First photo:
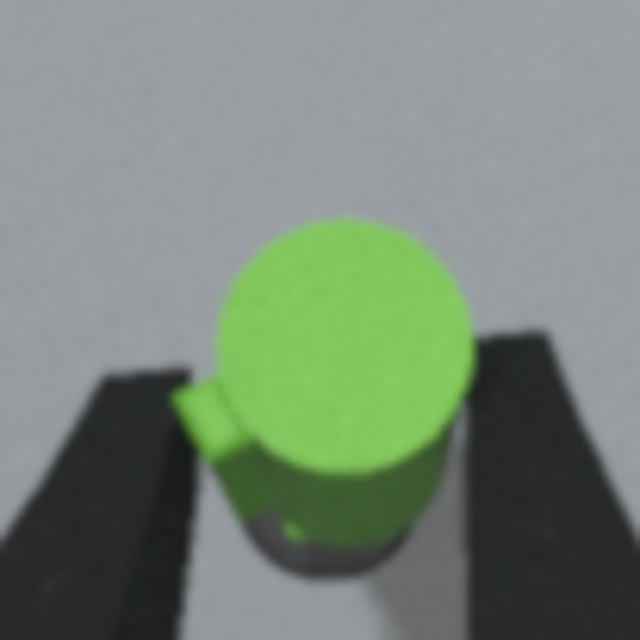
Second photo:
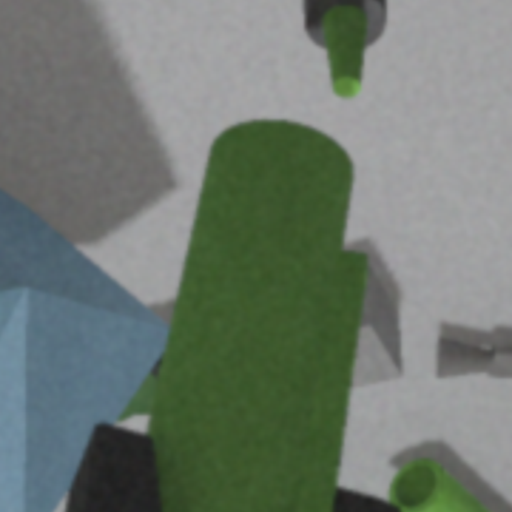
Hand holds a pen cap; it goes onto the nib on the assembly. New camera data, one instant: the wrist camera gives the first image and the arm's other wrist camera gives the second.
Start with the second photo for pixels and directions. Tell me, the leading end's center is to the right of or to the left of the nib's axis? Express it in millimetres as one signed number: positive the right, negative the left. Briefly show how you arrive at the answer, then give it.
Leading end at [281, 162], nib at [346, 87]
Gap along the axis ≈ 6.3 mm
Pushed straight on, it lands at [282, 113]
Its miss has a component of 64.4 px to the left
Scale that way ≈ 11.3 px/mm
Offset = 64.4 / 11.3 = 5.7 mm
Answer: -5.7

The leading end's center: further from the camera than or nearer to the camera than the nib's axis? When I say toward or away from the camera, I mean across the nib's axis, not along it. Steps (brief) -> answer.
Leading end at [281, 162], nib at [346, 87]
Gap along the axis ≈ 6.3 mm
Pushed straight on, it lands at [282, 113]
Its miss has a component of 24.8 px further from the camera
Scale that way ≈ 8.19 px/mm
Offset = 24.8 / 8.19 = 3.0 mm
Answer: Further

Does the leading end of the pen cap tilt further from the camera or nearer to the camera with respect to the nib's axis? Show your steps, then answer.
Leading end at [281, 162]
30 mm back along its center line: [222, 469]
If it were straight, that would be at [276, 445]
The difference has a component of 32.5 px further from the camera
At about 7.64 px/mm, that's 32.5 / 7.64 = 4.3 mm
Its back end leans asin(4.3 / 30) = 8° that way, so its leading end points nearer to the camera
Answer: Nearer

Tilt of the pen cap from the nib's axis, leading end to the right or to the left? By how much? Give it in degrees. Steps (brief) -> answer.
Leading end at [281, 162]
30 mm back along its center line: [222, 469]
If it were straight, that would be at [276, 445]
The difference has a component of 56.1 px to the left
At about 13.33 px/mm, that's 56.1 / 13.33 = 4.2 mm
Its back end leans asin(4.2 / 30) = 8° that way, so its leading end points to the right
Answer: Right, 8°
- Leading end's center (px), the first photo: [349, 448]
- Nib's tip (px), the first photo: [303, 521]
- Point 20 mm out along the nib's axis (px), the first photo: [277, 556]
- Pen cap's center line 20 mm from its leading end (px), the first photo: [347, 410]
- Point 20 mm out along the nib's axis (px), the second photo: [351, 255]
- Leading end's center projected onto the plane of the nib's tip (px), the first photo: [355, 440]
